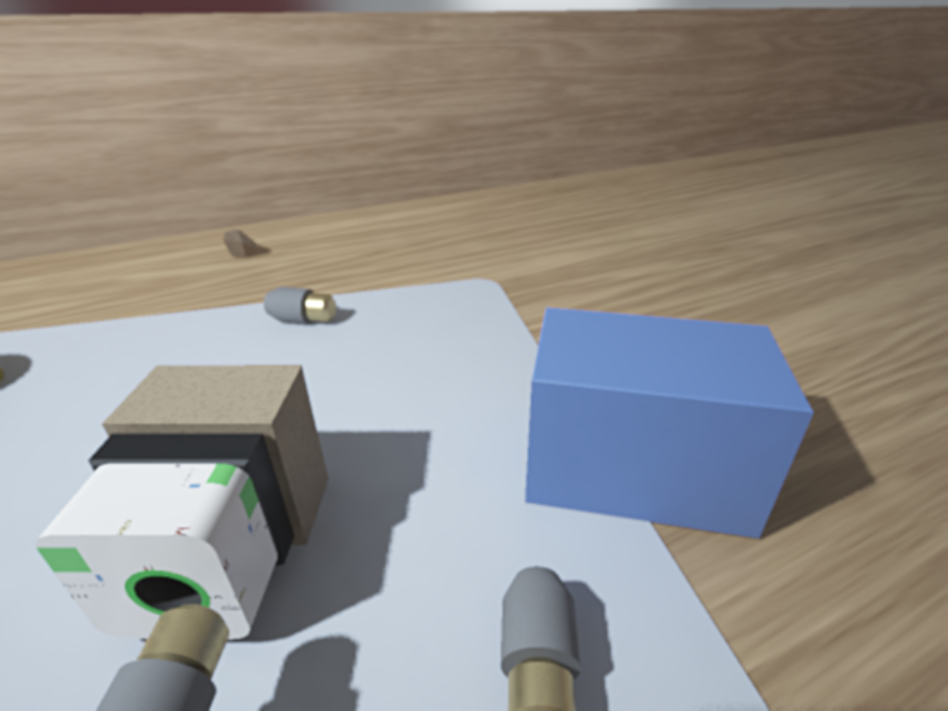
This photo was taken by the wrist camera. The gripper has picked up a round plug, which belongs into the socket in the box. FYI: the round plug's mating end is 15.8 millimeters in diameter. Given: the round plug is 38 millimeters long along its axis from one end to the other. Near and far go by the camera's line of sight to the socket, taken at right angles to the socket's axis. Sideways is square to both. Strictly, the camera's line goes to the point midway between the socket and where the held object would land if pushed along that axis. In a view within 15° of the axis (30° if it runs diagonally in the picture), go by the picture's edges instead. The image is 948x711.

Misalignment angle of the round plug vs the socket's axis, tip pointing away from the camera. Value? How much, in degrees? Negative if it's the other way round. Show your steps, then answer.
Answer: If it were straight, the round plug would be seen about 64° from end-on
It's seen about 64° from end-on
Its rear end leans 64 - 64 = 0°
So: 0

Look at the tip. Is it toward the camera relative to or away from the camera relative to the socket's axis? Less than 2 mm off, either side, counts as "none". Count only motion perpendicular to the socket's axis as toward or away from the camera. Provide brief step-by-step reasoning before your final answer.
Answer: Tip at (199, 618), socket at (168, 595)
Gap along the axis ≈ 8.6 mm
Pushed straight in, it lands at (215, 583)
Its miss has a component of 25.5 px toward the camera
Scale that way ≈ 2.28 px/mm
Offset = 25.5 / 2.28 = 11.2 mm
So: Toward
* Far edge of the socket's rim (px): (160, 610)
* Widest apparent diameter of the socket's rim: 70 px
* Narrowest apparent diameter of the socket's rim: 35 px
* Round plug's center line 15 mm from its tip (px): (165, 689)
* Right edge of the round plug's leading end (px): (222, 625)
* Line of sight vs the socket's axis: 63 degrees
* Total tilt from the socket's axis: 0 degrees
